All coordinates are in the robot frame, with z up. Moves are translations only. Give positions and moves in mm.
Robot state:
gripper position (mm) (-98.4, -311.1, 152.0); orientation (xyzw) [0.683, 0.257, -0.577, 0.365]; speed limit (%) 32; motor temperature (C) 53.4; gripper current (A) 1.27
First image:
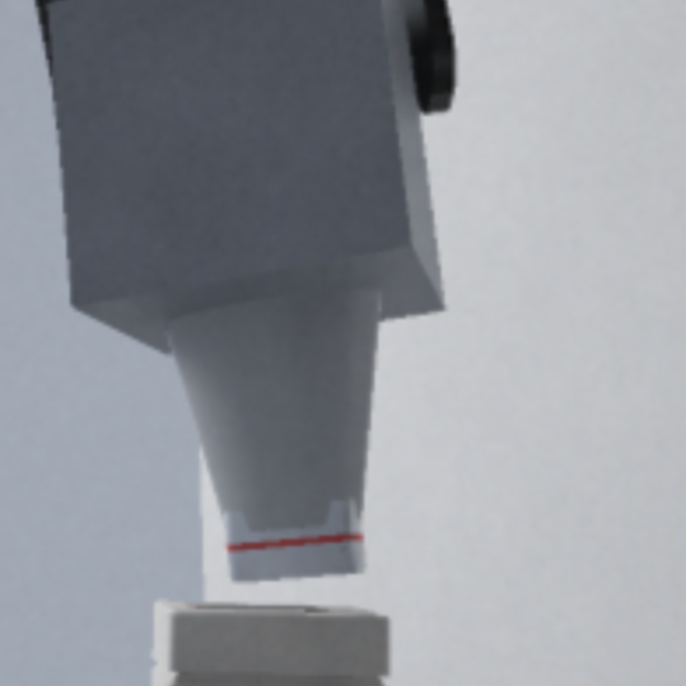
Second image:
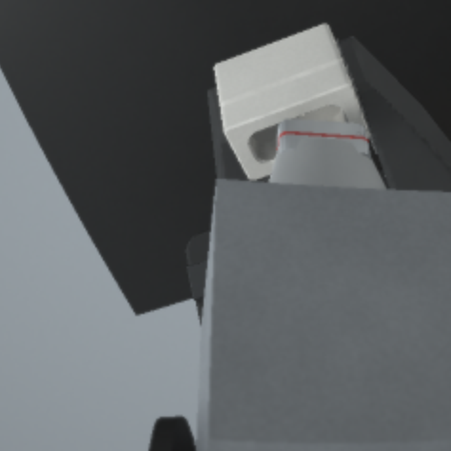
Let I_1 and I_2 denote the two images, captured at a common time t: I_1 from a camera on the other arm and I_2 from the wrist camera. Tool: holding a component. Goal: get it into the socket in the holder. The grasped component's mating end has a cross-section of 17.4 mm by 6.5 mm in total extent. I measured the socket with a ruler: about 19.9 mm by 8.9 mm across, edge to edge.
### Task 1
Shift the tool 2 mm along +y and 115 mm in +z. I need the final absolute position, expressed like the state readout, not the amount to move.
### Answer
(-98.4, -309.1, 267.0)
